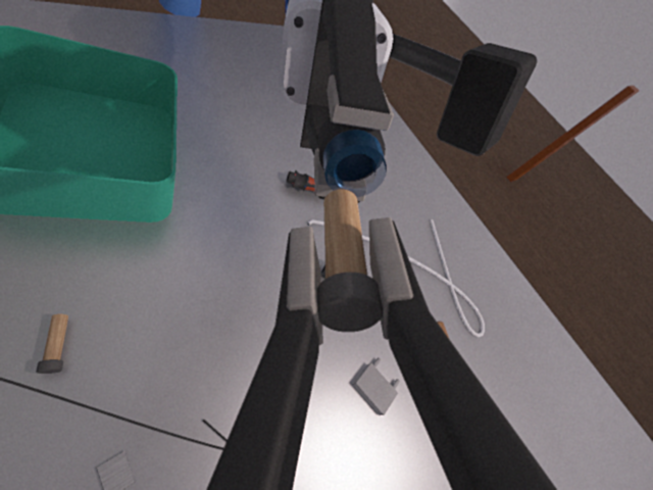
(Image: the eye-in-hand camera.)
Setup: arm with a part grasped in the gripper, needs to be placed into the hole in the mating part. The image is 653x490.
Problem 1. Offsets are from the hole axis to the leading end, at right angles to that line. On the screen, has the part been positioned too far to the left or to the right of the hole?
It has been positioned too far to the left.

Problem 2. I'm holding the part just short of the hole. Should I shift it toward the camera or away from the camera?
I should shift it toward the camera.
